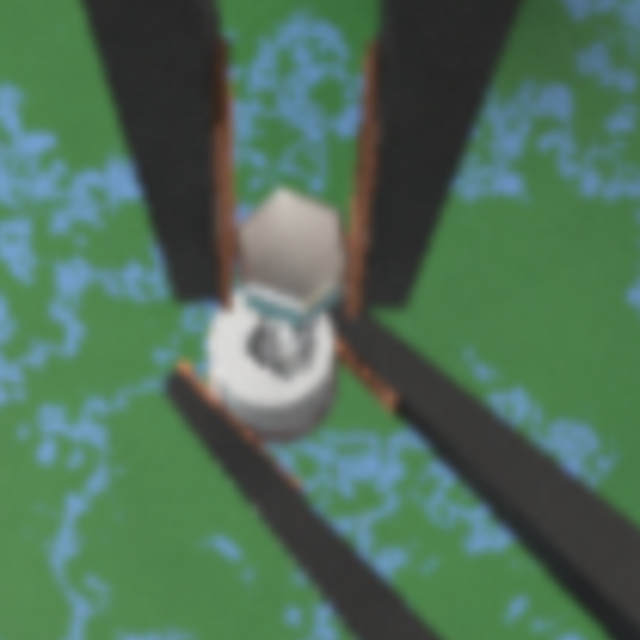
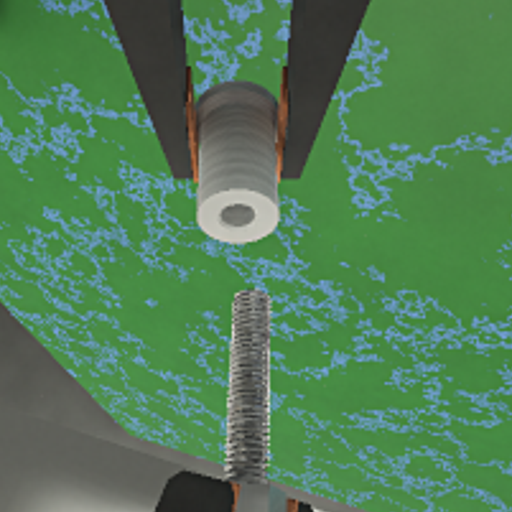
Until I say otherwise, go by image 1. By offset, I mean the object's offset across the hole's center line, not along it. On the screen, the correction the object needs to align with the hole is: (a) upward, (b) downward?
(a) upward

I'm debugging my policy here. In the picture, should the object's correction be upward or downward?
Upward

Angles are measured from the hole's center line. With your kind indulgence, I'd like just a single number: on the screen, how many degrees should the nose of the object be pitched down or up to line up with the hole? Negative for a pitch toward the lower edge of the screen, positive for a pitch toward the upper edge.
+2.9°

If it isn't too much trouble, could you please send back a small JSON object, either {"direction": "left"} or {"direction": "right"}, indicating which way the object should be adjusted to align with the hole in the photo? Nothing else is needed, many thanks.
{"direction": "left"}

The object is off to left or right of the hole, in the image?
Right

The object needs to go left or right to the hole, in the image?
Left
